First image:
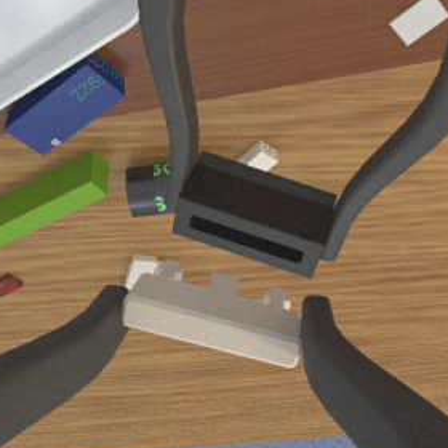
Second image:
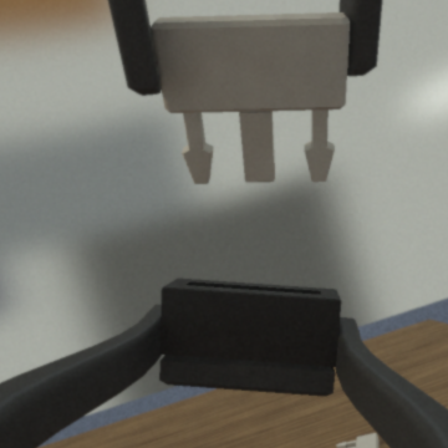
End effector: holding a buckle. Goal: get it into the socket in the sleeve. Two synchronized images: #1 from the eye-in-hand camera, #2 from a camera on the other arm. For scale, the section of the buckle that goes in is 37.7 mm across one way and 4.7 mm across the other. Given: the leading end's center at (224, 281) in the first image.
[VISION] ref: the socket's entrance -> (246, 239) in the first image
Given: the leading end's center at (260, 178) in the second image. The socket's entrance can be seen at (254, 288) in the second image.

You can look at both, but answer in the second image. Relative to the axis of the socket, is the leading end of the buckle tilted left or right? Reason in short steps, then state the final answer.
Leading end at (260, 178)
30 mm back along its center line: (252, 53)
If it were straight, that would be at (267, 55)
The difference has a component of 14.3 px left
At about 4.29 px/mm, that's 14.3 / 4.29 = 3.3 mm
Its rear end leans asin(3.3 / 30) = 6° that way, so its leading end points right
=> Right
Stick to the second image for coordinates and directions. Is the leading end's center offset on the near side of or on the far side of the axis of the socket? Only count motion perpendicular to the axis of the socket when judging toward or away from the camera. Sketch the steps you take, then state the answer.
The second image: leading end at (260, 178), socket at (254, 288)
The first image: leading end at (224, 281), socket at (246, 239)
Let g be the gap along the axis, d the offset away from the second image's camera, and s the offset to the right in the second image
s ≈ 0.0 mm
In the second image it looks 28.3 mm out along the axis: 0.98 g + 0.18 d = 28.3
In the first image it looks 13.3 mm out along the axis: 0.7 g + 0.71 d + 0.1 s = 13.3
Solving: g = 31.1 mm, d = -11.9 mm
=> Near side
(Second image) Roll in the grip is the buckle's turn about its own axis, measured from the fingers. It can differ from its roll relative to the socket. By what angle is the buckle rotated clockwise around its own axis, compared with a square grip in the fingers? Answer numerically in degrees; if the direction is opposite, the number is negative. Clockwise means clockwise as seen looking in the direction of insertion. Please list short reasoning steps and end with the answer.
Across its leading end, its midline runs from (195, 180) to (326, 177)
Square in the fingers, that would run from (194, 186) to (323, 171)
So it's rolled about 12° clockwise
=> 12
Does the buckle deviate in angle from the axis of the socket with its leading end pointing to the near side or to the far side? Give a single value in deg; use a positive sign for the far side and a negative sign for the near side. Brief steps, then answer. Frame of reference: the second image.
If it were straight, the buckle would be seen about 93° from end-on
It's seen about 63° from end-on
Its rear end leans 93 - 63 = 30° to the near side, so its leading end points to the far side
=> 30
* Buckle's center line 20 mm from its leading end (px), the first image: (217, 306)
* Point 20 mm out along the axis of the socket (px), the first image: (230, 282)
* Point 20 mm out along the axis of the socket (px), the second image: (258, 219)
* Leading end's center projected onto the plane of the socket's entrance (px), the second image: (253, 295)
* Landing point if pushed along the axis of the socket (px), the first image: (250, 213)
